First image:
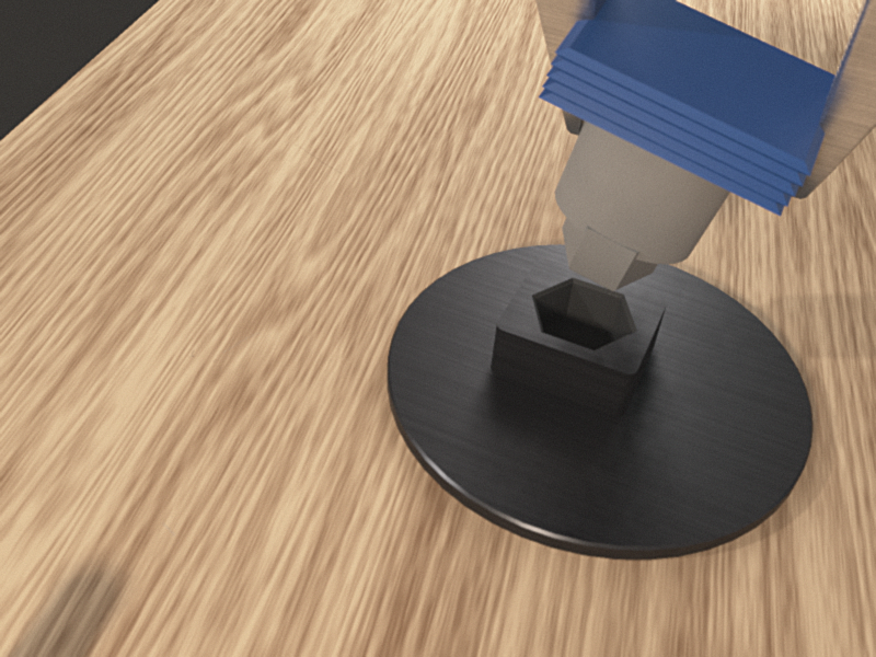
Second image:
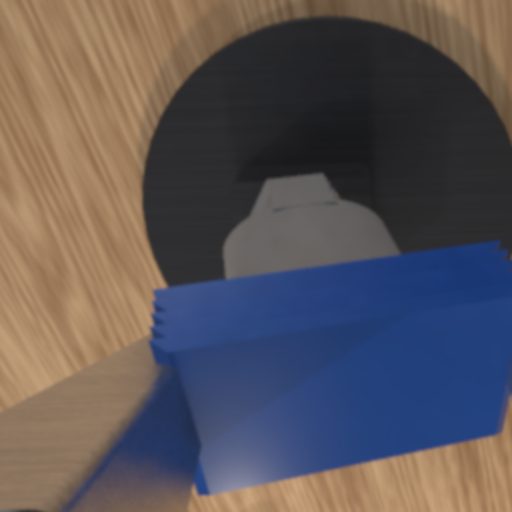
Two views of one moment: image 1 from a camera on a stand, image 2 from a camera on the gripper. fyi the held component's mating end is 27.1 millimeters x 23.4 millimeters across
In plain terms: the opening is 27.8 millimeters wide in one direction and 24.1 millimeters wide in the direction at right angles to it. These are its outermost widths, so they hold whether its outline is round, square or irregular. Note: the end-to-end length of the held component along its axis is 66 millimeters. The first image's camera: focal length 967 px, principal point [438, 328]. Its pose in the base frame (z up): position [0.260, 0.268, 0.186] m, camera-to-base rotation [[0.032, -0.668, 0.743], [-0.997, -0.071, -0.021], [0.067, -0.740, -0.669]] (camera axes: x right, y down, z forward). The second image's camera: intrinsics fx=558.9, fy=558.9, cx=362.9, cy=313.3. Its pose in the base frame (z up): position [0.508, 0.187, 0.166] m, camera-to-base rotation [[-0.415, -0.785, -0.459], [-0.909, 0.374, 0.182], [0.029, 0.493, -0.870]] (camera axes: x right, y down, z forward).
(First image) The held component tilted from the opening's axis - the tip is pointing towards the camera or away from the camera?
away

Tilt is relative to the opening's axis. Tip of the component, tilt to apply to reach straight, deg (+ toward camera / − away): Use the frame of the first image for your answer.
10°

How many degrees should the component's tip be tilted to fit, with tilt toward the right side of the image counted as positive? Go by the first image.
10°

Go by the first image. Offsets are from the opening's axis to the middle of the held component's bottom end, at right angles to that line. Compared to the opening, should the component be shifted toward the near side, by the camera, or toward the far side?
Toward the near side, 11.1 mm.

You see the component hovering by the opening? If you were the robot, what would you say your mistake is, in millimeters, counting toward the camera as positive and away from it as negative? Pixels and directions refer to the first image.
-11.1 mm
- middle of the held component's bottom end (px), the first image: [605, 253]
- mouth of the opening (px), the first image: [583, 312]
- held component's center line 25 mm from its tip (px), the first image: [638, 190]
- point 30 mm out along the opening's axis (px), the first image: [603, 222]
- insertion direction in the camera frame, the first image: [-0.07, 0.74, 0.67]
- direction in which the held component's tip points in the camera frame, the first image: [-0.20, 0.57, 0.80]
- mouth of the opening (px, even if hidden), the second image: [304, 240]
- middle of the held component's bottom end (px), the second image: [298, 217]
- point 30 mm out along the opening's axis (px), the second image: [296, 288]
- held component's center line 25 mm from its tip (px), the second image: [315, 269]
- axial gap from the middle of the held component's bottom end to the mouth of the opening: 12.7 mm
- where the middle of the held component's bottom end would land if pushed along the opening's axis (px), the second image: [301, 201]
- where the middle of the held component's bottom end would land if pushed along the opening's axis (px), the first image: [596, 289]
